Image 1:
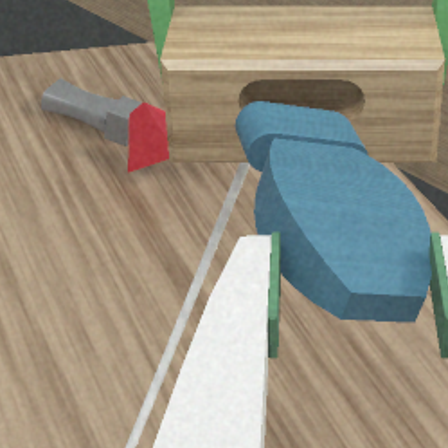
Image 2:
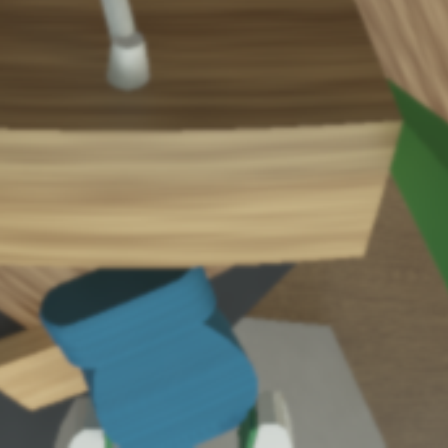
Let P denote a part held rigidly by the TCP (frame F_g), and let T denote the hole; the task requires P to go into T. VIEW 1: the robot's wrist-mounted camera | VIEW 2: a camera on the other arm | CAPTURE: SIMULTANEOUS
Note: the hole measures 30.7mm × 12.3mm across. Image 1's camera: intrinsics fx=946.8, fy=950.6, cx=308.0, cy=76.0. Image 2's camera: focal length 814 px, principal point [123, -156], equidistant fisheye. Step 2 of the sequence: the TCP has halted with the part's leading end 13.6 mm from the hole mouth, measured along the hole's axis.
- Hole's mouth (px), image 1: [301, 101]
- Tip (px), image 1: [292, 124]
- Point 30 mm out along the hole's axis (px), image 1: [300, 176]
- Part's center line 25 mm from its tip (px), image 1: [324, 187]
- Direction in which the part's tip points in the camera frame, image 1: [-0.27, -0.48, 0.83]
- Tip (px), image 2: [116, 283]
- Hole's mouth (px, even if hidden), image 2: [128, 220]
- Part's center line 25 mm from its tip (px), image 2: [156, 355]
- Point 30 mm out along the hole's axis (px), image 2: [128, 322]
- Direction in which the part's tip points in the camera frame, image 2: [-0.28, -0.88, -0.38]
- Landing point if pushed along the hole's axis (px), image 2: [115, 233]
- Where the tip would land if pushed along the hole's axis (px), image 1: [293, 92]
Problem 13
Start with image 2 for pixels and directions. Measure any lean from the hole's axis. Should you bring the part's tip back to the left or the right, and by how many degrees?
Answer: The right, 16°
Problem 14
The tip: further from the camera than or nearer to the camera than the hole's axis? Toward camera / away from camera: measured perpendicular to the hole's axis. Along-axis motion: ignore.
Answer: Nearer
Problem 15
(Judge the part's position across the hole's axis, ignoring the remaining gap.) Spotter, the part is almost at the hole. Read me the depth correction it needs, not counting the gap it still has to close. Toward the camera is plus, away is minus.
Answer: -2.5 mm
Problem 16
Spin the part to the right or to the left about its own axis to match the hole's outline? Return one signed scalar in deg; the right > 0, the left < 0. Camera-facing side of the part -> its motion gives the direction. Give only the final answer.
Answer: -18
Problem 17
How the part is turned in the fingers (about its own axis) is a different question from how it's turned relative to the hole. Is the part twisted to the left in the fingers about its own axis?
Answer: No
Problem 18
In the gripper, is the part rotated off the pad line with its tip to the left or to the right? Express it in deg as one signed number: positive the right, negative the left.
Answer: -16
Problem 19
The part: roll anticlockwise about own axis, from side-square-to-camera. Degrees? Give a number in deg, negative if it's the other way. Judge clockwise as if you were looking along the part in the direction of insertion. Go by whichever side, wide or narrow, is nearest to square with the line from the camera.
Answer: 4
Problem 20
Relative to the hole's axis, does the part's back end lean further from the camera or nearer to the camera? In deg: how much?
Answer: 1 deg nearer
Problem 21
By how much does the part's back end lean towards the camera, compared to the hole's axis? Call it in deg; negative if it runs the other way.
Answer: 1
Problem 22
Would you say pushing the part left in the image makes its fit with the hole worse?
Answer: Yes
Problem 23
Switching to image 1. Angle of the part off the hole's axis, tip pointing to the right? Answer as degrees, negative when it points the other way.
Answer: -16
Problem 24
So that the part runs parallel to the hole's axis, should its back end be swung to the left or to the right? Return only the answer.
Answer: Left
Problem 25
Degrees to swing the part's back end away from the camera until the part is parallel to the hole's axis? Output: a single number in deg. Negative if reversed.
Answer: 1
